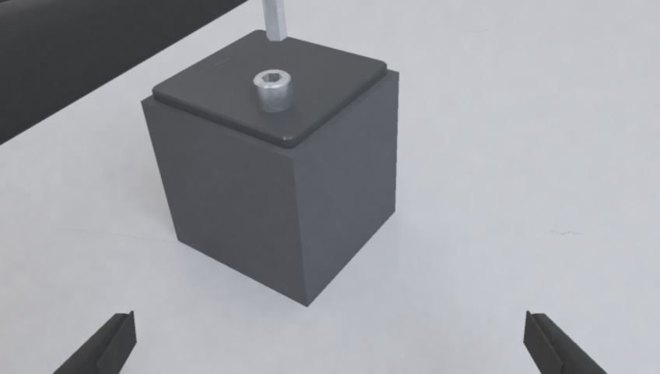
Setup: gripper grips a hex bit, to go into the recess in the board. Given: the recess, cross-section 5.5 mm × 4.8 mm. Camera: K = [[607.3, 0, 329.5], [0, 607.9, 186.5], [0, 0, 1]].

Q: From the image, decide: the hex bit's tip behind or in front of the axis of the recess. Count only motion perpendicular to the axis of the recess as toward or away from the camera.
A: Behind
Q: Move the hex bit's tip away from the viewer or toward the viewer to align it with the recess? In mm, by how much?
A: 3.0 mm toward
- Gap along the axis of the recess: 9.0 mm
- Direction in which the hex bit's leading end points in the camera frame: [0.05, 0.76, 0.65]
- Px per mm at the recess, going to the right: 4.0
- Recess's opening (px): [271, 77]
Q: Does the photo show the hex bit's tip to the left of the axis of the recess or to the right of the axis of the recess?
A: Right
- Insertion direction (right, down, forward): [0.04, 0.79, 0.61]
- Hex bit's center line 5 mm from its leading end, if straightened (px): [275, 18]
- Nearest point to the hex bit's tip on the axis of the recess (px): [268, 43]
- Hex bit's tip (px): [277, 37]
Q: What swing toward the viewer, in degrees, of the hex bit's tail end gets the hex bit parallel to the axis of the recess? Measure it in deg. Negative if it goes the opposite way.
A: -2.9
